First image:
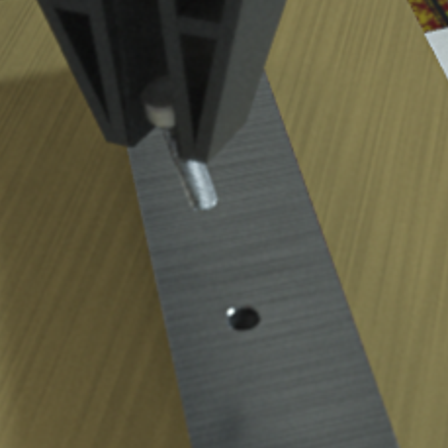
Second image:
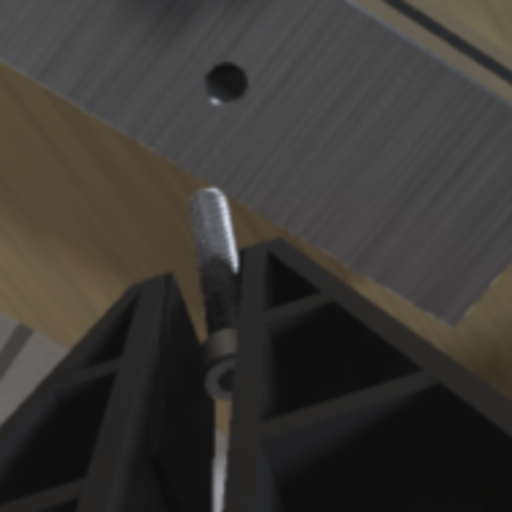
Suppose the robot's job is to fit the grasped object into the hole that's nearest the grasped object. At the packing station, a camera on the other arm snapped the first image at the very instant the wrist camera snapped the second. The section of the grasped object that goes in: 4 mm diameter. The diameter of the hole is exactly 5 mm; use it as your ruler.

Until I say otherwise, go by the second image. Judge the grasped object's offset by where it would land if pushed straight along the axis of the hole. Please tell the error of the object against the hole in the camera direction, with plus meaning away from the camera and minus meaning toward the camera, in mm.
+1.0 mm
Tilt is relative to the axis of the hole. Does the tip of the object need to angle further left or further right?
Further right
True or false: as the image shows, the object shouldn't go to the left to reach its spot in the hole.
True
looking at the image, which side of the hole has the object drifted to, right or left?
left
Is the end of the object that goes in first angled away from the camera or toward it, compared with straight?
toward
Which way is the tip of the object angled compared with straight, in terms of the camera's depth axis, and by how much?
Toward the camera, 12°
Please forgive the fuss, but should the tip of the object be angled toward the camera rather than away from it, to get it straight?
No
